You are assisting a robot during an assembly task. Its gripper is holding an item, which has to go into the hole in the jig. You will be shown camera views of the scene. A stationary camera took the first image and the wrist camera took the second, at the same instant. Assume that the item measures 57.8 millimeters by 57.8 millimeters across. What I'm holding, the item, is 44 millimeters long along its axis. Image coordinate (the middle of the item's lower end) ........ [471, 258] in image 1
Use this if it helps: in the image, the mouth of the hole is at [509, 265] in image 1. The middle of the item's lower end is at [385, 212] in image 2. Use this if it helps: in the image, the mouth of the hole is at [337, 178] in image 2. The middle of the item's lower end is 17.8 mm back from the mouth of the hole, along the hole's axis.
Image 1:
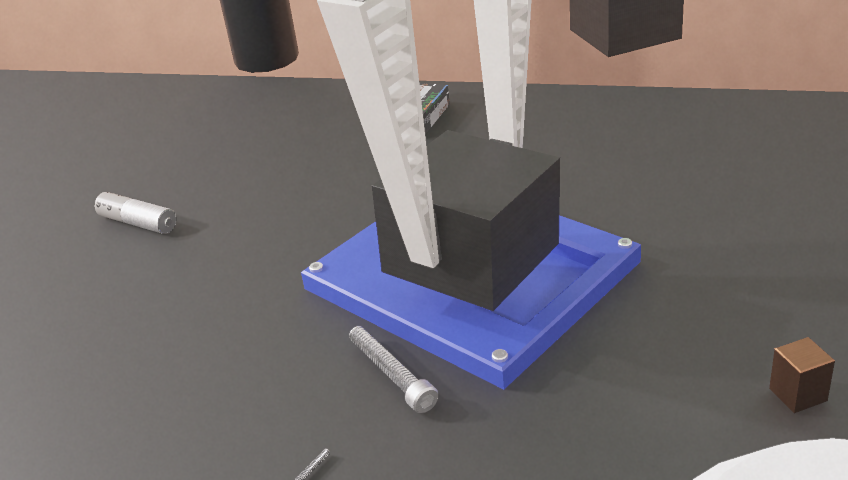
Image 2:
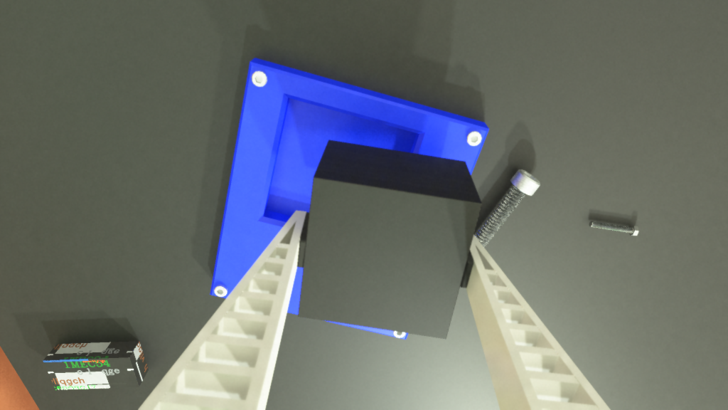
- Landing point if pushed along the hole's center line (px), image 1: [474, 289]
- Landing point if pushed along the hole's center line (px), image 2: [385, 195]
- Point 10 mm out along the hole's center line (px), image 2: [336, 187]
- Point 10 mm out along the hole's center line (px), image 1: [508, 248]
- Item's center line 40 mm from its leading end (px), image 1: [467, 180]
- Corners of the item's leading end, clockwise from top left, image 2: [328, 139], [465, 161], [437, 277], [314, 258]
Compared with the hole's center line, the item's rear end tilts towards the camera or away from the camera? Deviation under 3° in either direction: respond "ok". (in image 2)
ok
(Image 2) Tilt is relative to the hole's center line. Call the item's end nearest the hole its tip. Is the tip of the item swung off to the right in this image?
Yes.
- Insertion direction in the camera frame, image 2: [0.01, -0.43, 0.90]
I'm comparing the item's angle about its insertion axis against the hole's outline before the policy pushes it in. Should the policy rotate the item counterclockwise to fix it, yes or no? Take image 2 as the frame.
No.
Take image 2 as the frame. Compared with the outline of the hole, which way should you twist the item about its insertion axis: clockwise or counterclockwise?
Twist it clockwise.
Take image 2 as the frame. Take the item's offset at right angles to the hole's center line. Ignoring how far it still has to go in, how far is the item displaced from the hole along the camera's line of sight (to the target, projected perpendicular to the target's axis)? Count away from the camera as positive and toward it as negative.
+7.5 mm
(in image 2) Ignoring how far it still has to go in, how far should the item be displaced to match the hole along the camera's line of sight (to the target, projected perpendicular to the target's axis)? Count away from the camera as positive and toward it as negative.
-7.5 mm
